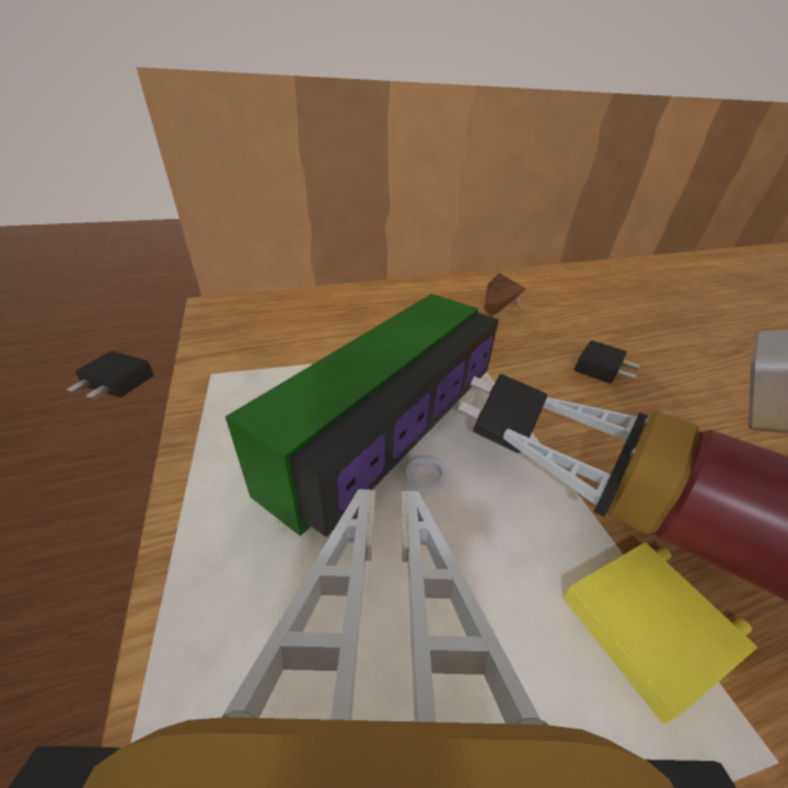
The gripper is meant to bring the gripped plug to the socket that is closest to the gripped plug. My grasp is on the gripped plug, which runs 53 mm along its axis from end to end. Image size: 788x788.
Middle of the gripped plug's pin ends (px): (465,392)
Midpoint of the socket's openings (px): (449,389)
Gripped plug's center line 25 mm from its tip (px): (496,407)
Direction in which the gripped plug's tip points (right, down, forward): [-0.88, -0.42, 0.22]
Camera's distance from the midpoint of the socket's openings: 29.9 cm
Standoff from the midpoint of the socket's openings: 13.2 mm
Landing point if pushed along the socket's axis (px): (450,386)

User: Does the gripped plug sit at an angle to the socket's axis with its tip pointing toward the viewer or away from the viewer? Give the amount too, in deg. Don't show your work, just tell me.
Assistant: 13° toward

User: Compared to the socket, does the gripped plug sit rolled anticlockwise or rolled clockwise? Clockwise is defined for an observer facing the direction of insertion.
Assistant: Anticlockwise

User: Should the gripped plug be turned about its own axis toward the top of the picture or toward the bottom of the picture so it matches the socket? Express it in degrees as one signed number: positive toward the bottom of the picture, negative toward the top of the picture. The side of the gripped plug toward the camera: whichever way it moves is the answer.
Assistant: -31

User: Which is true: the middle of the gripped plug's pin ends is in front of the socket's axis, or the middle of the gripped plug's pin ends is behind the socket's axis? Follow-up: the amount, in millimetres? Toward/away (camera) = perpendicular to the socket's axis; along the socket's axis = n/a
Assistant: Hard to tell from this view: probably between 5.0 mm in front and 6.0 mm behind. I'd look again from closer, or from another side.

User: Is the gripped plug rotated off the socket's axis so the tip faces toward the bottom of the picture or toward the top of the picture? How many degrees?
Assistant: 1° up

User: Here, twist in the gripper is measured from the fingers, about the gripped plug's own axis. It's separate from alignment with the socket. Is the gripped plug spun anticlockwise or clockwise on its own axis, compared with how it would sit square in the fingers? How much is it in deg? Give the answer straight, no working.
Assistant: 29° anticlockwise

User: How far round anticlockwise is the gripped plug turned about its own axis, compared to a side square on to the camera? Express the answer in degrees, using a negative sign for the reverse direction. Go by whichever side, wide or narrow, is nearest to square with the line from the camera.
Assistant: -21
